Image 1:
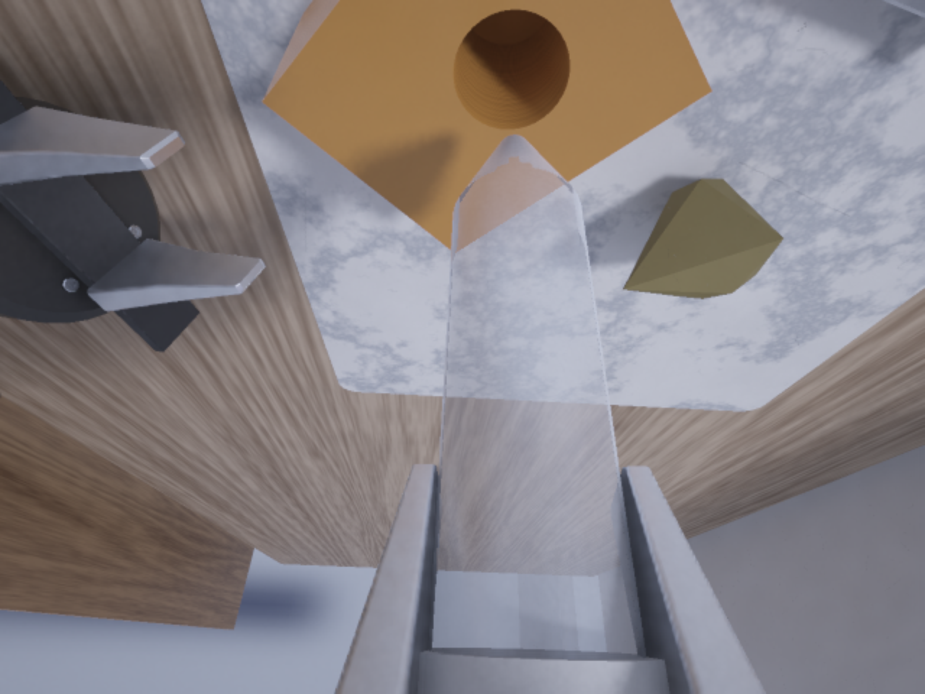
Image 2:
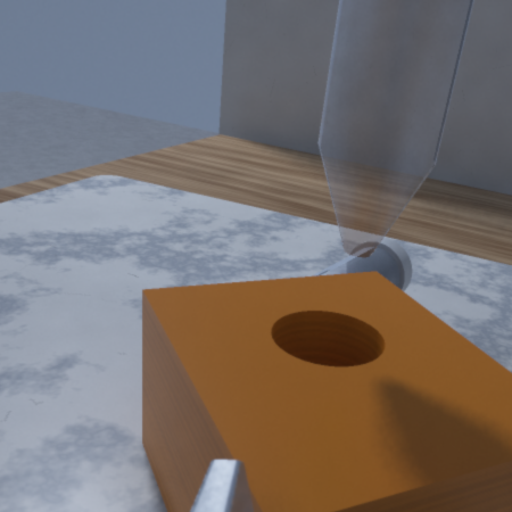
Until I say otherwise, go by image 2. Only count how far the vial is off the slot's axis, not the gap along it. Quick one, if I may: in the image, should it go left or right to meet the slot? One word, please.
left
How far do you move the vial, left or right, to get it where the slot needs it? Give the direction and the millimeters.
4.2 mm left
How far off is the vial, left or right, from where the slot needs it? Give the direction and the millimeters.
4.2 mm right
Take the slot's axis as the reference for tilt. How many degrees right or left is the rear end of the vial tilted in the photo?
1.5° right.
